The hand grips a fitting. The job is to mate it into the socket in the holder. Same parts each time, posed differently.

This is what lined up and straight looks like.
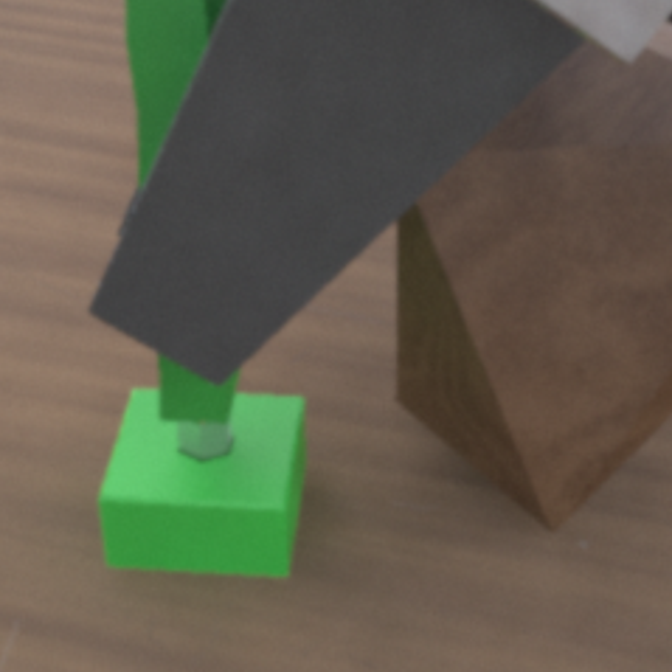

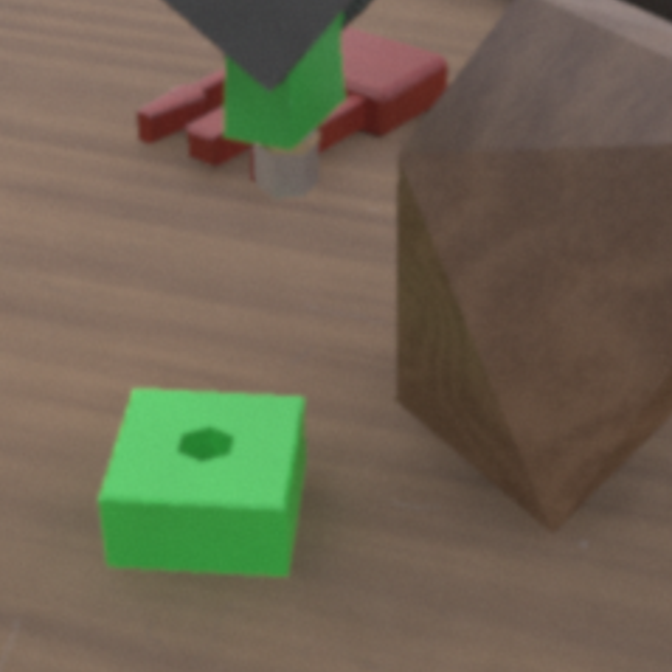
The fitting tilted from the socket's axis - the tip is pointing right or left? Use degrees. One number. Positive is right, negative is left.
0
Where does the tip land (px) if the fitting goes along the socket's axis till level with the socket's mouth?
[291, 414]

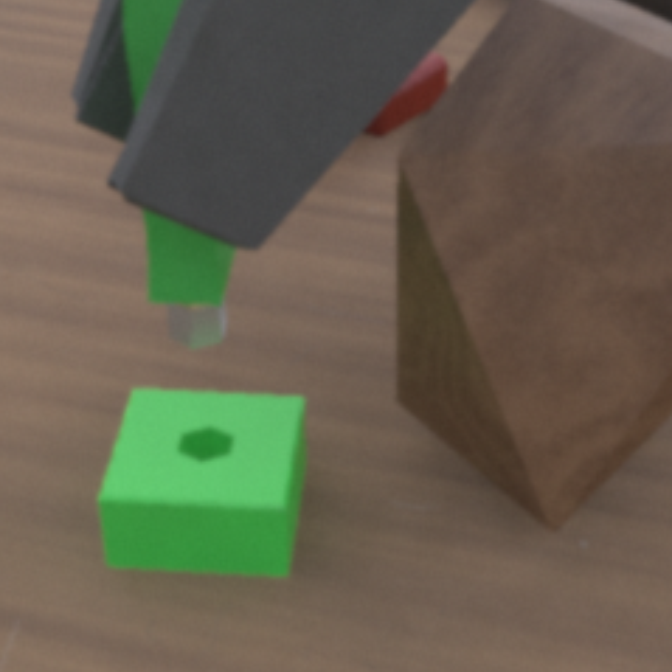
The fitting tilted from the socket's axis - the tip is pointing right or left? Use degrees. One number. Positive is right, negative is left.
0
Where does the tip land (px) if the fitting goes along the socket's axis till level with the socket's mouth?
[205, 443]

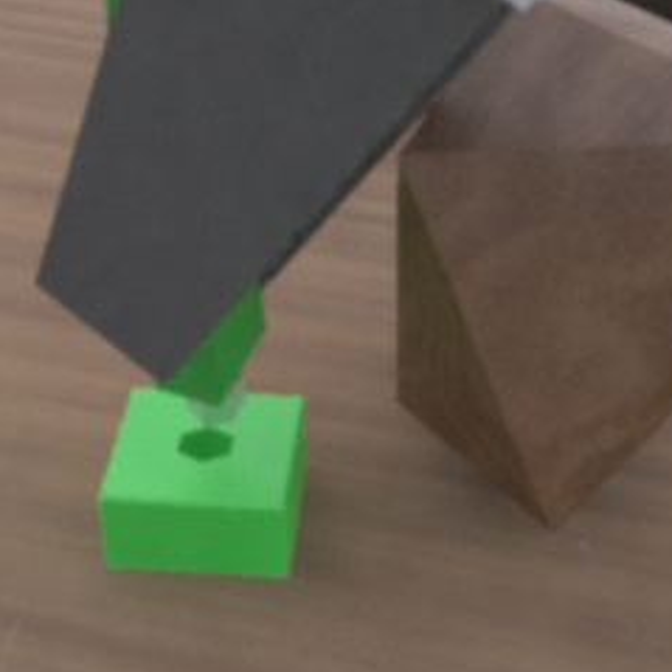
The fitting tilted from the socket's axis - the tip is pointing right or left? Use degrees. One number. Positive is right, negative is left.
+1
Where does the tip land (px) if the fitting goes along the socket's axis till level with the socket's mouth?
[218, 446]

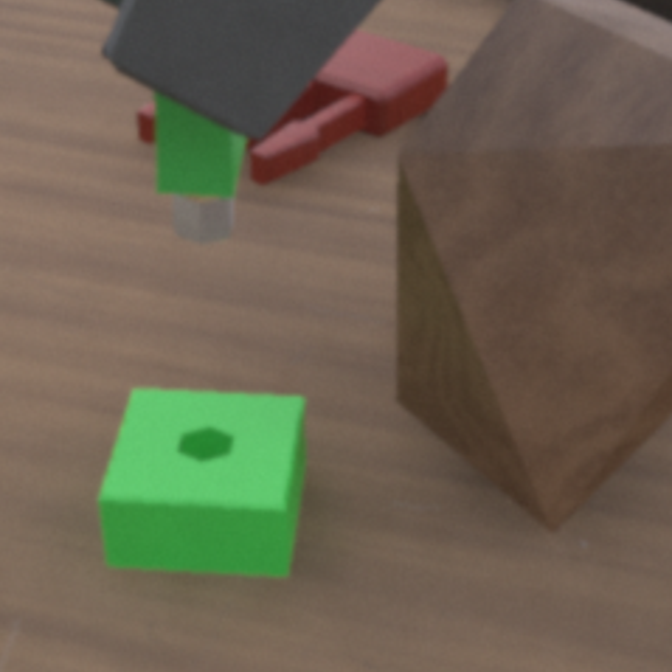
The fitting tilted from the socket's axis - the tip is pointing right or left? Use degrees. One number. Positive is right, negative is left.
-2
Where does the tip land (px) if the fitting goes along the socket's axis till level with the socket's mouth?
[217, 450]

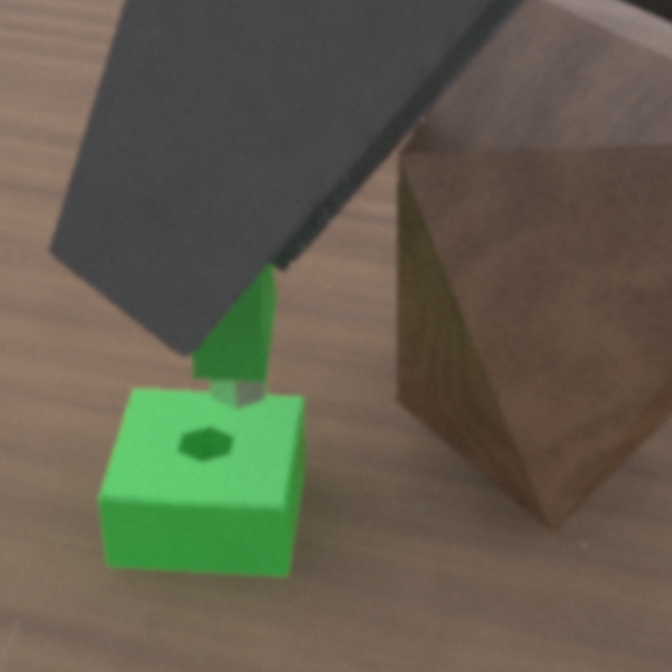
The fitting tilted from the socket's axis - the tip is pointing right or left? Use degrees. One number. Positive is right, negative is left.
+1
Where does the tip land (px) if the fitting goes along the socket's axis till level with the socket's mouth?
[243, 469]

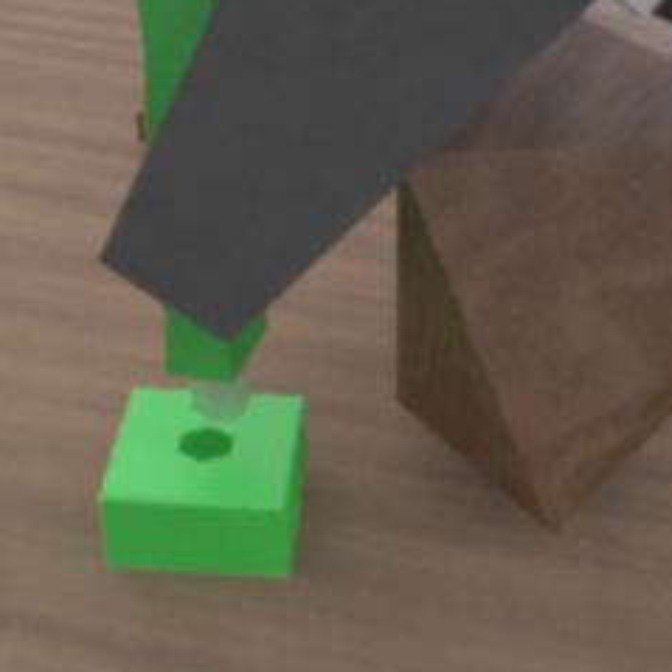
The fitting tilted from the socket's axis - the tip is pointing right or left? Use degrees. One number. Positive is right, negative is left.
0
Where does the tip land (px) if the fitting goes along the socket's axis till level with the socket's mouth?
[223, 444]

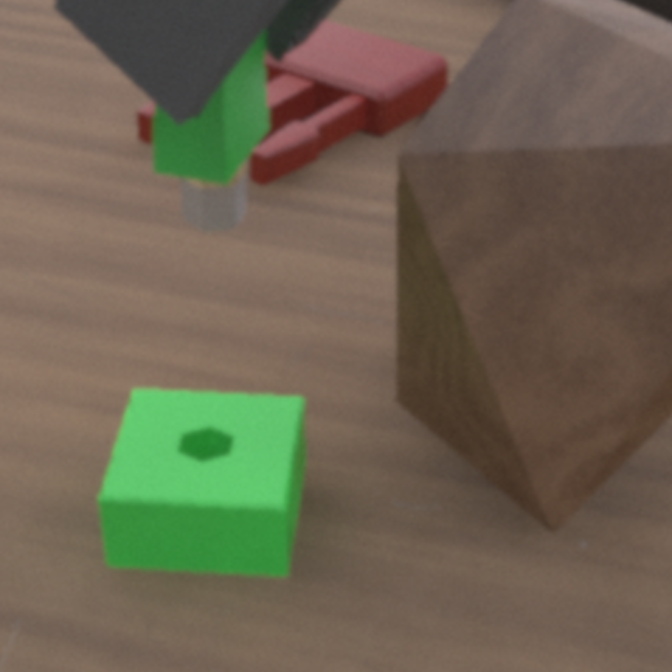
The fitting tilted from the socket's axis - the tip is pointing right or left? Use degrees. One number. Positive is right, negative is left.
-1
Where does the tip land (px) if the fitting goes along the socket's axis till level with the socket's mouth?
[226, 445]
